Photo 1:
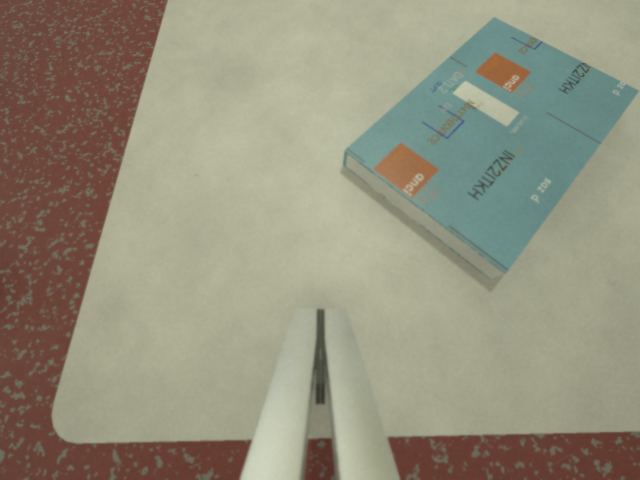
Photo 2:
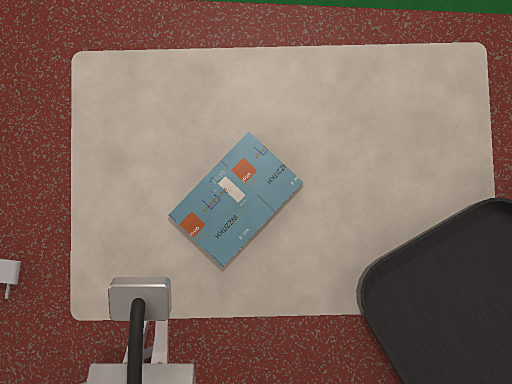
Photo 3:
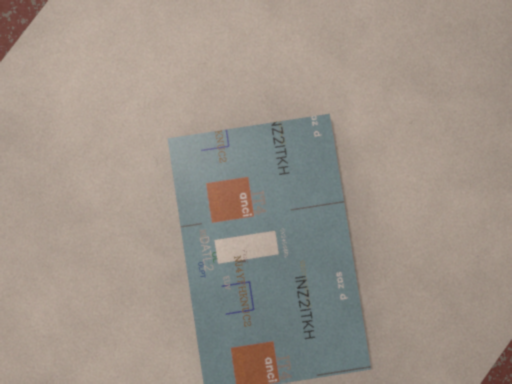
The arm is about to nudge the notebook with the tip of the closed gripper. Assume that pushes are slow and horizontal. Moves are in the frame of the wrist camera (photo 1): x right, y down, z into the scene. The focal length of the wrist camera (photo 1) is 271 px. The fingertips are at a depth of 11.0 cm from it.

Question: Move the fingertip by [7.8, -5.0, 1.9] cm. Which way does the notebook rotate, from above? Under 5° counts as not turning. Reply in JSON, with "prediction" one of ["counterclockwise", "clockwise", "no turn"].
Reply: {"prediction": "counterclockwise"}
